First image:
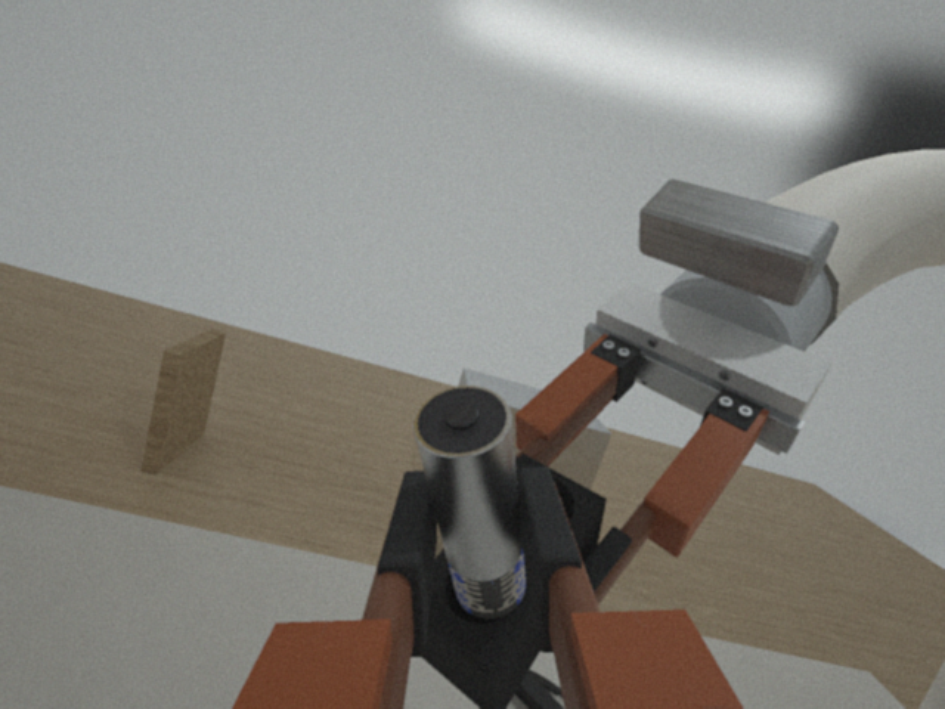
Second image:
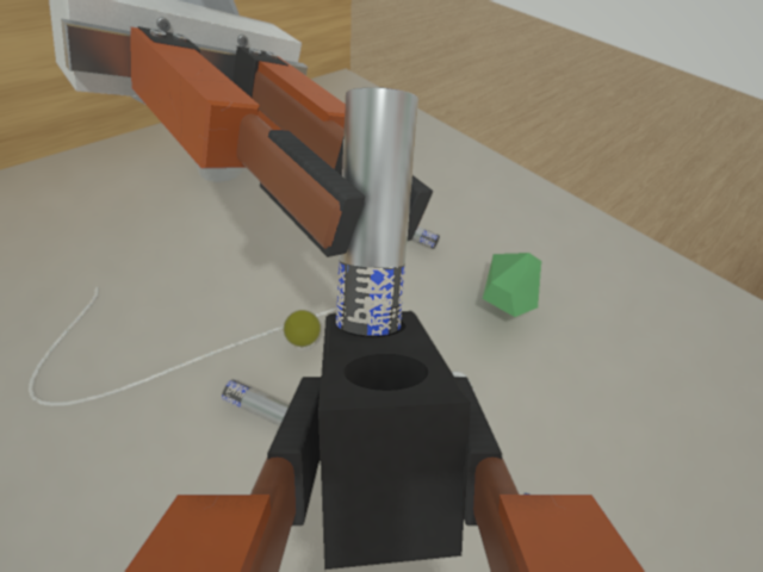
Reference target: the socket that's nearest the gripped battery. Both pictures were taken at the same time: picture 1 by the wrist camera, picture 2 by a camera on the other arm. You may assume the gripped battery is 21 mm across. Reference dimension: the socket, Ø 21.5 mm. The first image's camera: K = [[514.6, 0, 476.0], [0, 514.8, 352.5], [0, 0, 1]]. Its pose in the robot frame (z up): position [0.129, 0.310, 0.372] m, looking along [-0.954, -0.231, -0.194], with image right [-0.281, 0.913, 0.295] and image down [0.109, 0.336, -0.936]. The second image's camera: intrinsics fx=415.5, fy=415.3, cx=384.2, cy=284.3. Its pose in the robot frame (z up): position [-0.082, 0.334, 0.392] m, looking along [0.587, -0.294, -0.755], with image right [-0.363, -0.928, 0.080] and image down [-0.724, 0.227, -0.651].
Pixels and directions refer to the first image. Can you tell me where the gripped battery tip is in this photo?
[490, 582]
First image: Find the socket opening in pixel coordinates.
[480, 586]
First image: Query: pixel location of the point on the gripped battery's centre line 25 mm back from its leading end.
[482, 535]
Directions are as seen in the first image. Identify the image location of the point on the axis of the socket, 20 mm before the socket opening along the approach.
[476, 553]
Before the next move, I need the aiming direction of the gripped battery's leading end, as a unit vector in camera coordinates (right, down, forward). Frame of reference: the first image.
[0.10, 0.78, 0.62]
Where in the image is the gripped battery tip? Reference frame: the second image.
[368, 324]
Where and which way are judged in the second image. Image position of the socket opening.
[373, 325]
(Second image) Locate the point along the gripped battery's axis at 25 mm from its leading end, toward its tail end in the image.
[372, 249]
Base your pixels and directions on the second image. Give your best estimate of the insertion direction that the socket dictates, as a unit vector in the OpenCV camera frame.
[0.00, 0.97, 0.23]
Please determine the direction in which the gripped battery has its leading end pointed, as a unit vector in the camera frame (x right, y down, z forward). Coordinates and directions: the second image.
[-0.07, 0.97, 0.24]
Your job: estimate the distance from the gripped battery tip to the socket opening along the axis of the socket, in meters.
0.0011 m
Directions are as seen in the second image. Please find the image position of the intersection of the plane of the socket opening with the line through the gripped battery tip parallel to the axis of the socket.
[368, 328]
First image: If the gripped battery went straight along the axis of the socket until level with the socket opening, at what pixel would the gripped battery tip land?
[490, 584]
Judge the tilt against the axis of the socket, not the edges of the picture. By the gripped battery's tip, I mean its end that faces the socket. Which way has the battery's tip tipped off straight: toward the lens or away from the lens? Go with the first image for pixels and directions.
Toward the lens, by 2.9°.
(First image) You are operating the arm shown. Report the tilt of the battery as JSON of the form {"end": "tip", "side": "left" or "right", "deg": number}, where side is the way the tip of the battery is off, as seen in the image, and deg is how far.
{"end": "tip", "side": "right", "deg": 2.2}
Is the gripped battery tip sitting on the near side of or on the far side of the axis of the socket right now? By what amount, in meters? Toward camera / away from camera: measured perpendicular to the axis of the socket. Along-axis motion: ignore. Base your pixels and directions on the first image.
far side, 0.0002 m
